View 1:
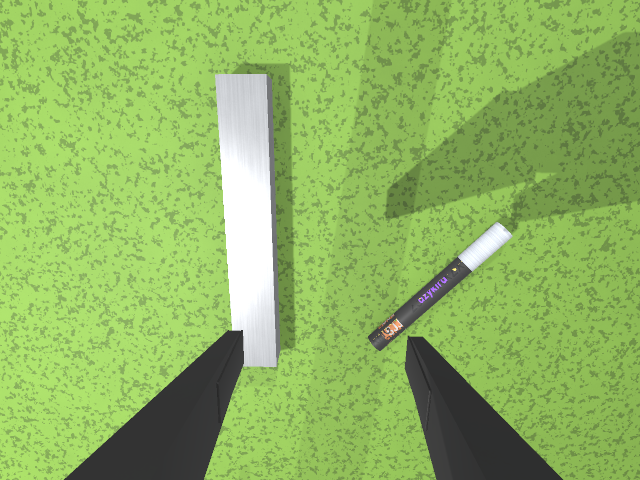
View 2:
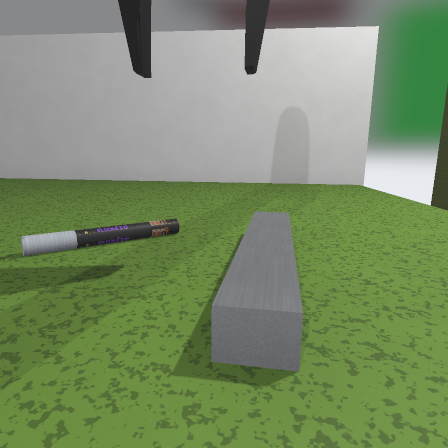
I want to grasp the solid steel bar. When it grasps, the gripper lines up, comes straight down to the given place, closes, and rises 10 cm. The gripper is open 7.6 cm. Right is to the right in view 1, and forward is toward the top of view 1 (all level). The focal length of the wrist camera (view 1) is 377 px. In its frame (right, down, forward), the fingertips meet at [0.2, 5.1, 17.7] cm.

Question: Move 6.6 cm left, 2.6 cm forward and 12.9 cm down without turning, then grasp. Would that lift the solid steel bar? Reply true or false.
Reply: true
